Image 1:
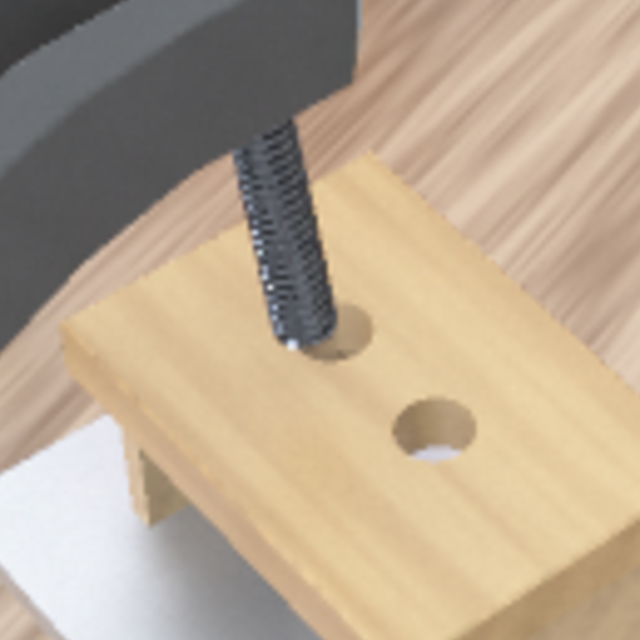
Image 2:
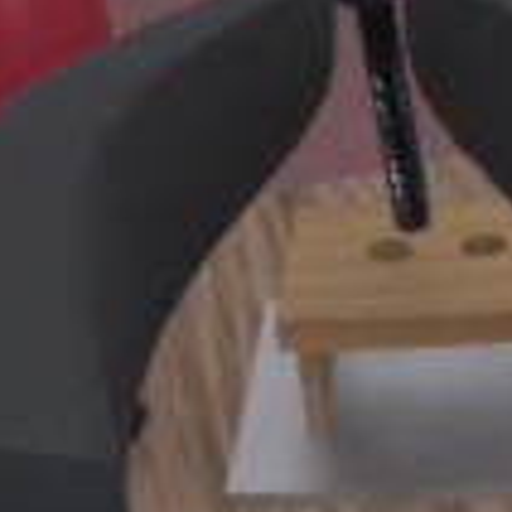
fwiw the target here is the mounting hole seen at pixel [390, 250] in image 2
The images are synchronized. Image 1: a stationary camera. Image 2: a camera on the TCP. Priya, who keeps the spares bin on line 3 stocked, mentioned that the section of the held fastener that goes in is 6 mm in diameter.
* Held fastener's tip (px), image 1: [305, 326]
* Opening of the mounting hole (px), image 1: [333, 331]
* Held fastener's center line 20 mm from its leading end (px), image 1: [268, 157]
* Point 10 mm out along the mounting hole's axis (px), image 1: [326, 253]
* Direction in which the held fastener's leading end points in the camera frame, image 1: [0.07, 0.75, 0.66]
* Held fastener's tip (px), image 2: [414, 223]
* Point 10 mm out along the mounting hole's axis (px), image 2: [385, 197]
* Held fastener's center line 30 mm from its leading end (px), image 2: [382, 50]
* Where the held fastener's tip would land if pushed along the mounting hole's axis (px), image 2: [417, 267]
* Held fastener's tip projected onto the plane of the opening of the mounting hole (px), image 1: [311, 389]
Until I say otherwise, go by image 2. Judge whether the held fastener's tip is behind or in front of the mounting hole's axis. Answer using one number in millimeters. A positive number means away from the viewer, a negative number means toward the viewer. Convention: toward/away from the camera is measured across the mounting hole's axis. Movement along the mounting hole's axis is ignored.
-6
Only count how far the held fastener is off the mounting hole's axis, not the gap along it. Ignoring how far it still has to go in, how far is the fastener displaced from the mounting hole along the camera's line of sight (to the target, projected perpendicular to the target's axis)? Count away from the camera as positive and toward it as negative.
-6 mm
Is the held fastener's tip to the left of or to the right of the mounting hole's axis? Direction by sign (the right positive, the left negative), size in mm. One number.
+4
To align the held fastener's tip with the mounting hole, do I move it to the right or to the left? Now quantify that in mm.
Left, 4 mm
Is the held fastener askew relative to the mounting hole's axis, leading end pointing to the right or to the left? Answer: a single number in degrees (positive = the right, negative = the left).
+5
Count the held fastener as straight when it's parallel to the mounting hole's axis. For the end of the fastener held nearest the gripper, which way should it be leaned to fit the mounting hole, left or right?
right
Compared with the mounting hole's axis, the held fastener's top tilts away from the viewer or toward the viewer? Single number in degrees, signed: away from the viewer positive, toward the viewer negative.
-3
